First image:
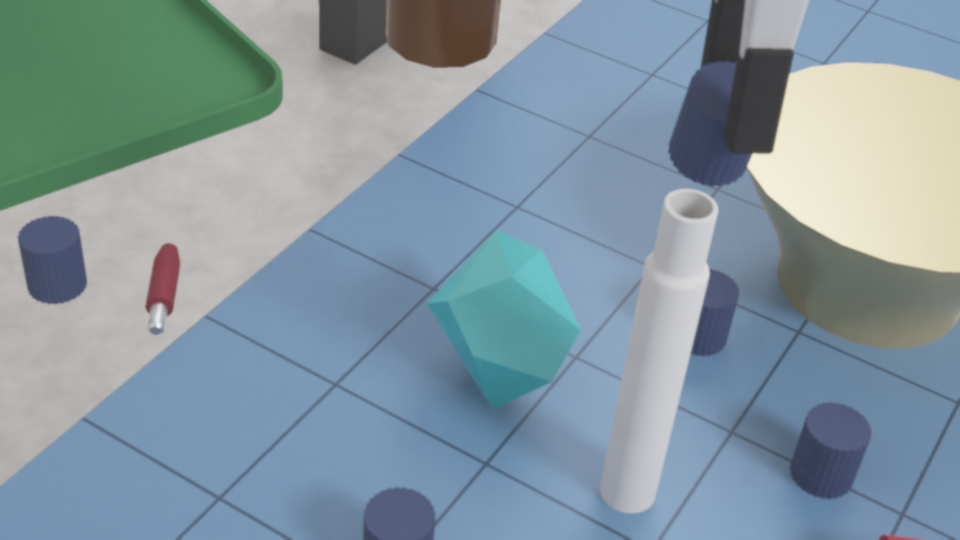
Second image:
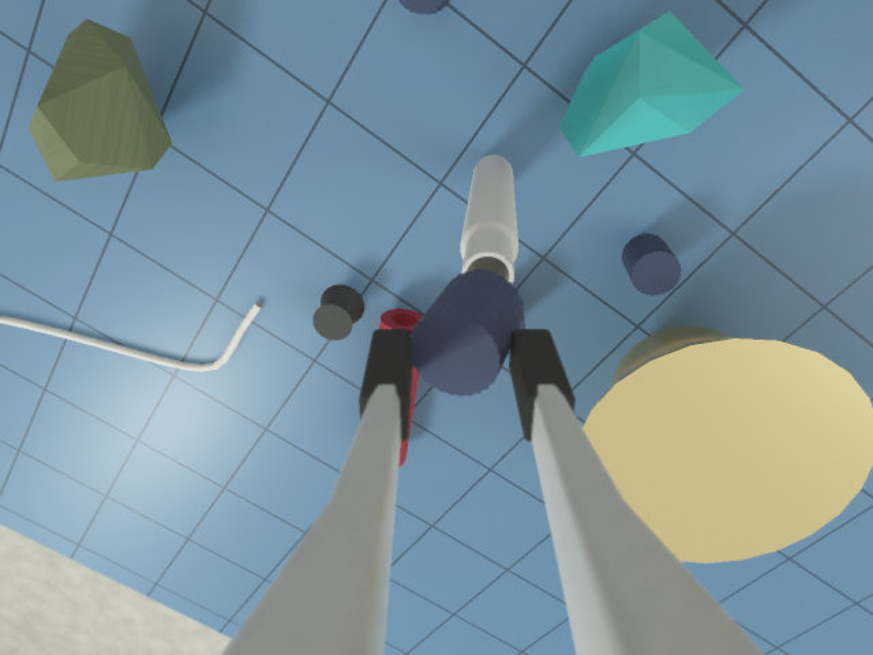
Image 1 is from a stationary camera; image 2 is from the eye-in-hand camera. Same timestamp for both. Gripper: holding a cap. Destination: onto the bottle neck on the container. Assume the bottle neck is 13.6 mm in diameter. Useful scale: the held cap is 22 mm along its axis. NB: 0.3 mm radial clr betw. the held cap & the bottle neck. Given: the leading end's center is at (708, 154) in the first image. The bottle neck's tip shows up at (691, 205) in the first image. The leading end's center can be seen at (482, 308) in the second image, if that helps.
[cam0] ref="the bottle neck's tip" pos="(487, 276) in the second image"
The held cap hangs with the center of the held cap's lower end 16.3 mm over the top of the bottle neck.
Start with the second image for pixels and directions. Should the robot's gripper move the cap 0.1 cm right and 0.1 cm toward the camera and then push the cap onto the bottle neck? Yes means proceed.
No. Tilt the cap's tail end 14° right, pivoting on its leading end. Then make that move, and push it straight on.
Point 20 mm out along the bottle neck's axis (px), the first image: (705, 140)
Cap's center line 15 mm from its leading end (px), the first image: (723, 113)
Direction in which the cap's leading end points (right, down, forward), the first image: [-0.11, 0.57, 0.82]
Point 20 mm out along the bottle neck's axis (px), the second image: (485, 310)
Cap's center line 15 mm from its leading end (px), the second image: (463, 338)
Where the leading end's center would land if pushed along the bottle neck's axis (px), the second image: (484, 280)
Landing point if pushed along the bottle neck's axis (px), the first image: (696, 207)
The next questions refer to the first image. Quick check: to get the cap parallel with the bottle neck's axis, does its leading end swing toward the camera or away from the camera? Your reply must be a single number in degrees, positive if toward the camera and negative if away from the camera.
+13
